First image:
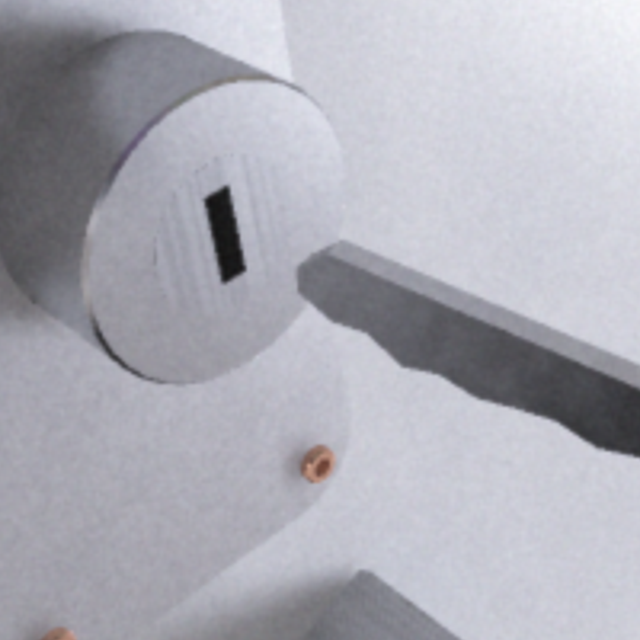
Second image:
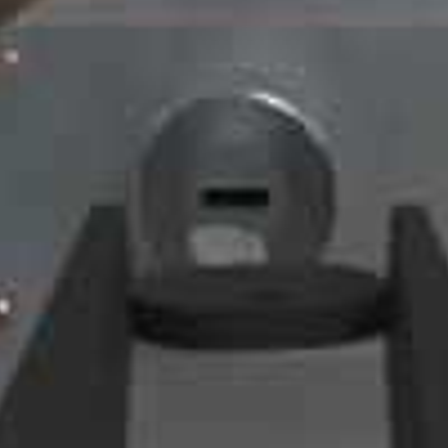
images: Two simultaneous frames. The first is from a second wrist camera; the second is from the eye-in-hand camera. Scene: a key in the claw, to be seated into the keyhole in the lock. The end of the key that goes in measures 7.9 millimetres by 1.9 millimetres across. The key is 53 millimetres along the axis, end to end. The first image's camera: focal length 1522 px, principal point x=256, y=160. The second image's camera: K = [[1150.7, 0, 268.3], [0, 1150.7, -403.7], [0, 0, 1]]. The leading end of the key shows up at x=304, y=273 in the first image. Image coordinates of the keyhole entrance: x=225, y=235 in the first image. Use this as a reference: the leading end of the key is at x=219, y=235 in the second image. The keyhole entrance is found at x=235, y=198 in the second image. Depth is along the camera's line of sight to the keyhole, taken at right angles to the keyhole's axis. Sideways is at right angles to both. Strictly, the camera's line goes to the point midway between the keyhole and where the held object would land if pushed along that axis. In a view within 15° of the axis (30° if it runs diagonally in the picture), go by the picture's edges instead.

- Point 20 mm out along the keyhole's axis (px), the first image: x=396, y=334
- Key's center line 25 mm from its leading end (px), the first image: x=610, y=409
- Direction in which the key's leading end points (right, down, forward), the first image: [-0.79, -0.32, 0.53]
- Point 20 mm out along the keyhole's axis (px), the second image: x=230, y=259
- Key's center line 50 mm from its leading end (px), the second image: x=269, y=321
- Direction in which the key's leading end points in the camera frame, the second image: [-0.12, 0.37, 0.92]
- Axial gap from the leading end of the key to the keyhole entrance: 11.0 mm
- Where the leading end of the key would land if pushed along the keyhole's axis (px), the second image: x=222, y=203
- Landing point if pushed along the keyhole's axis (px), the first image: x=215, y=222

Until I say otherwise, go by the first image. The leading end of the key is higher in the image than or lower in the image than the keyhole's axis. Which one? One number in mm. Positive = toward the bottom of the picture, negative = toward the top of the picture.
-0.5

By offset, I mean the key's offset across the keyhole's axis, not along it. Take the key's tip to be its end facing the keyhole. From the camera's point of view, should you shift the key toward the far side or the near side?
The far side

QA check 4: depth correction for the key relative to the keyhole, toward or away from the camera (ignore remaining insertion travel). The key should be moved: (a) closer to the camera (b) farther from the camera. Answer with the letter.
b

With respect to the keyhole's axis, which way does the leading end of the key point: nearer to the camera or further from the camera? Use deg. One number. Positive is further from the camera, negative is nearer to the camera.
-13.2

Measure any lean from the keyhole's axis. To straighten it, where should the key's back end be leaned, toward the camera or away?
It should be leaned toward the camera.
